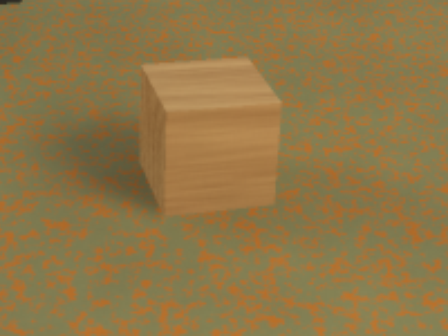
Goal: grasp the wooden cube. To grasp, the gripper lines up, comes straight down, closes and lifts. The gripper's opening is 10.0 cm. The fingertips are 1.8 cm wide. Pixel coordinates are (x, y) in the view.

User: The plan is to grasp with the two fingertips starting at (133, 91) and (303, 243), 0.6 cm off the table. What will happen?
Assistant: It's held firmly, and lifts cleanly.
